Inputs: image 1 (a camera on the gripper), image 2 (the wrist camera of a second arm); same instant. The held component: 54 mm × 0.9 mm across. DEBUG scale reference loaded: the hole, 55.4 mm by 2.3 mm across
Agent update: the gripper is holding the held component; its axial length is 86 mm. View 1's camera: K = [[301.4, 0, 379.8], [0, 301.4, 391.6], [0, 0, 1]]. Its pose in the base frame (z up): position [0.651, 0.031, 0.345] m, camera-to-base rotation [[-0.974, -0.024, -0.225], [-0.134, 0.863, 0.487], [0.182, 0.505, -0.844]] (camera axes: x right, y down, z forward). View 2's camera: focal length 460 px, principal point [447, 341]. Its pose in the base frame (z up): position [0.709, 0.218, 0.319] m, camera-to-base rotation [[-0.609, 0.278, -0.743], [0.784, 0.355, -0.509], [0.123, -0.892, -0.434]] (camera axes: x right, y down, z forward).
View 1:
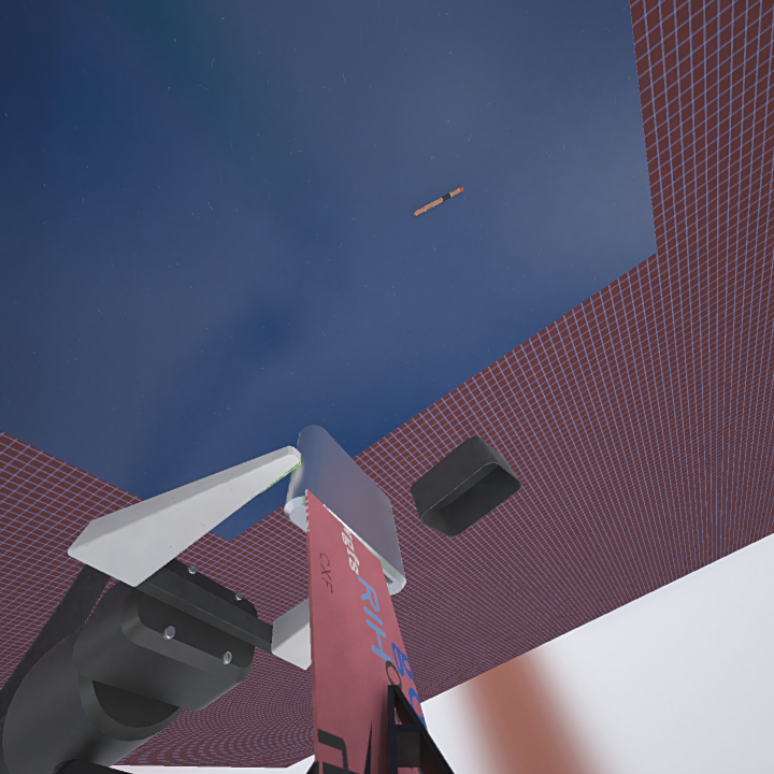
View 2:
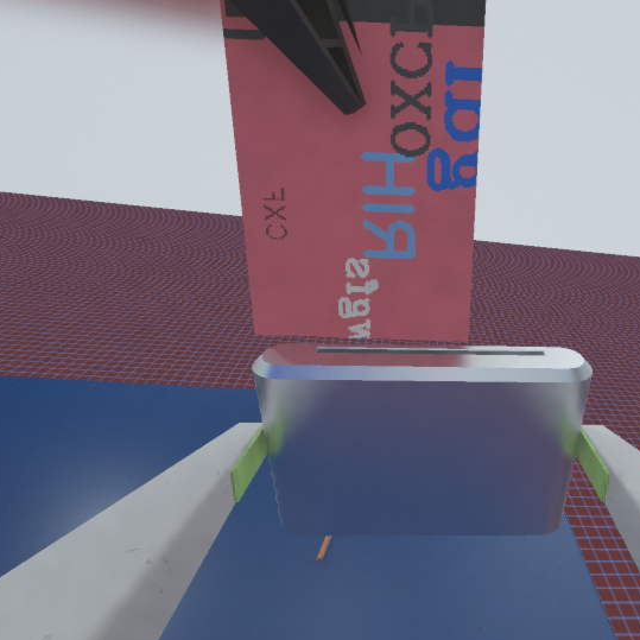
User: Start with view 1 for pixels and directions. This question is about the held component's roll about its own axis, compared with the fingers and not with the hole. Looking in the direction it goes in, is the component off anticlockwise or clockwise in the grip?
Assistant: anticlockwise
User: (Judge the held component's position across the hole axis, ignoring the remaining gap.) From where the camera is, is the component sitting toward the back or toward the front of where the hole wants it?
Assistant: front
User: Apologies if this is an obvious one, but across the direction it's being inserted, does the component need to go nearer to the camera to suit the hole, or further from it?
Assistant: further
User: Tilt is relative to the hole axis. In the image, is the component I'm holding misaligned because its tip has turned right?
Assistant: No
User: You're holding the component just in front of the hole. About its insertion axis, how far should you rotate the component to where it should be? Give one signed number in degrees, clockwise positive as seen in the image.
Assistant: -2°
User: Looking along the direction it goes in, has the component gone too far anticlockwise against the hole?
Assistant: No
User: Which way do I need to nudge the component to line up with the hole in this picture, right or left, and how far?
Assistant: Right, 5 mm
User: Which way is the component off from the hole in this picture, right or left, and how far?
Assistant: Left, 5 mm
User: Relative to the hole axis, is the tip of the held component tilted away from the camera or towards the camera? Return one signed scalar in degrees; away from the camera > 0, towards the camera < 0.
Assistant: +4
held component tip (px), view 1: [346, 528]
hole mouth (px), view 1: [358, 555]
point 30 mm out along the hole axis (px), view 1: [363, 634]
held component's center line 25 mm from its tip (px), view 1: [357, 586]
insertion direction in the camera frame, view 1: [-0.12, -0.45, 0.88]
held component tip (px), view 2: [362, 338]
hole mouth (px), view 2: [432, 351]
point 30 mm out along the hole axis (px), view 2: [434, 228]
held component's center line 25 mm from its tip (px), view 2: [359, 237]
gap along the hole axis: 0.0 cm
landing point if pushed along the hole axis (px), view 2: [362, 338]
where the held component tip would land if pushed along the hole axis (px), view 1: [346, 528]
